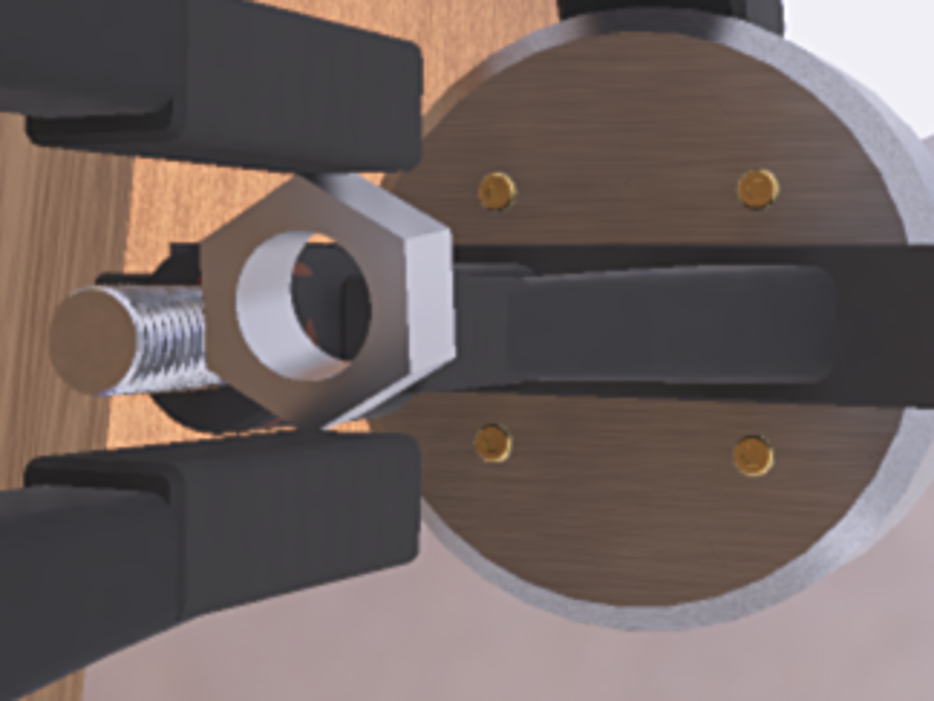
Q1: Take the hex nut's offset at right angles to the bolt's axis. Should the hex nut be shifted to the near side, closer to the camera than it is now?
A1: No
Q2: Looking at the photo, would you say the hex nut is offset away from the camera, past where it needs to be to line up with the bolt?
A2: No
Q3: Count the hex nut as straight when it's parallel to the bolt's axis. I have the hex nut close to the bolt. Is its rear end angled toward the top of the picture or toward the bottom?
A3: Bottom
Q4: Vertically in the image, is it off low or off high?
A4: High
